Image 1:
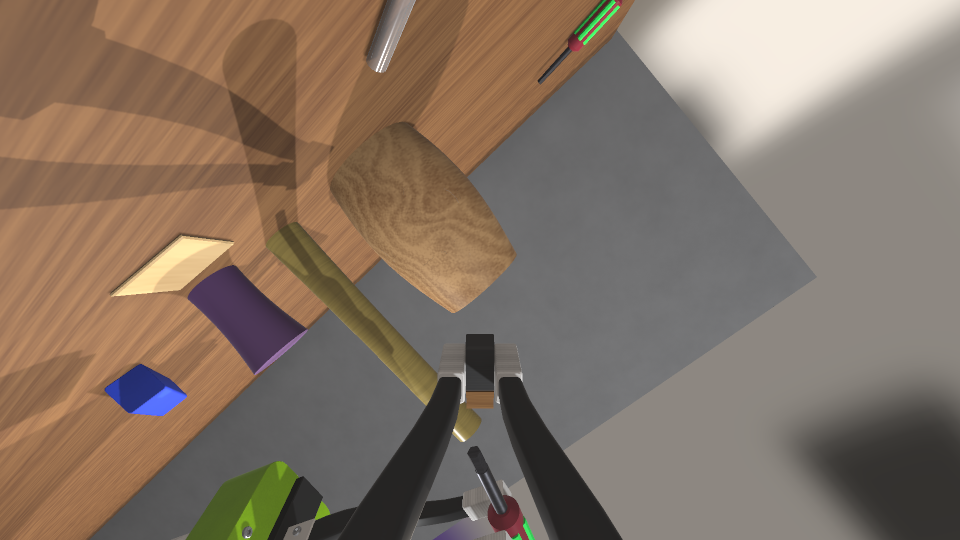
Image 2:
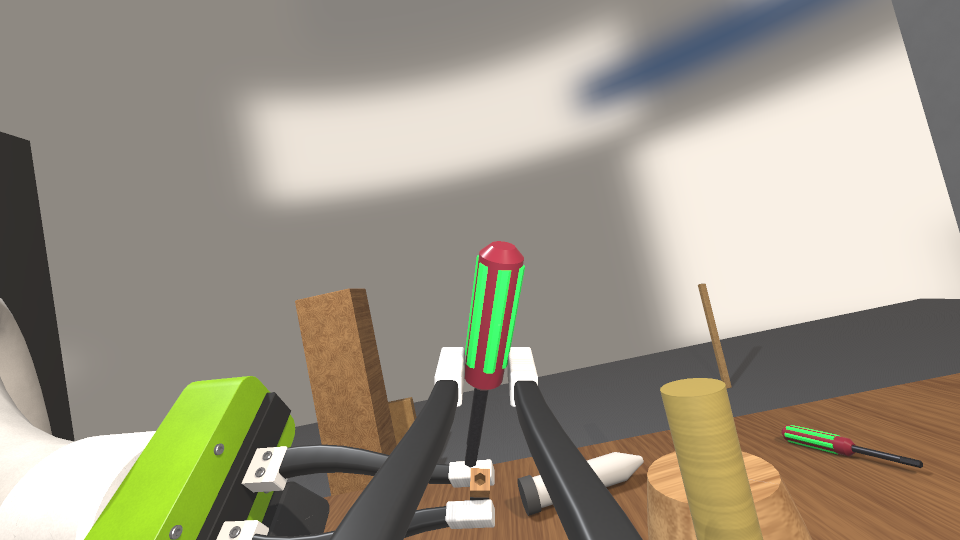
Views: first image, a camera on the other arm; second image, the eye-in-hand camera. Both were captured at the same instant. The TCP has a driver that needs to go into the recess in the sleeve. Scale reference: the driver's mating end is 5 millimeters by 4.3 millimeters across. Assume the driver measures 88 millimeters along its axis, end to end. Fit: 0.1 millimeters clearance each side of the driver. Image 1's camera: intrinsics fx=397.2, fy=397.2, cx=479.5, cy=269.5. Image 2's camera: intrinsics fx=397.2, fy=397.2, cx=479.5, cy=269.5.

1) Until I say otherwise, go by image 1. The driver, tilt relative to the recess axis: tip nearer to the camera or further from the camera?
Nearer
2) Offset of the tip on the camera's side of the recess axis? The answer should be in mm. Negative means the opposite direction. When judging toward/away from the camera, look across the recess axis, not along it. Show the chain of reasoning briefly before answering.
Image 1: tip at [473, 451], recess at [479, 399]
Image 2: tip at [470, 462], recess at [480, 479]
Let g be the gap along the axis, d the offset away from image 1's camera, and s the offset to the right in image 1
s ≈ -2.3 mm
In image 1 it looks 17.2 mm out along the axis: 0.73 g - 0.68 d - 0.01 s = 17.2
In image 2 it looks -3.9 mm across the axis (right is positive): 1.0 d - 0.01 s = -3.9
Solving: g = 19.9 mm, d = -3.9 mm
Answer: +3.9
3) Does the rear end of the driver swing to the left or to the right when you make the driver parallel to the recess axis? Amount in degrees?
17° left
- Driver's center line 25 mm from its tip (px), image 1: [492, 490]
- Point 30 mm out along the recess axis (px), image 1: [479, 461]
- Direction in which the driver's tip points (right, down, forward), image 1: [-0.28, -0.82, -0.50]
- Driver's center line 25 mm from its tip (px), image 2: [477, 412]
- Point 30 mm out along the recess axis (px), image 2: [481, 444]
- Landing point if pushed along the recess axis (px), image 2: [470, 484]
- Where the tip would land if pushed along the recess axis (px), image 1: [473, 408]
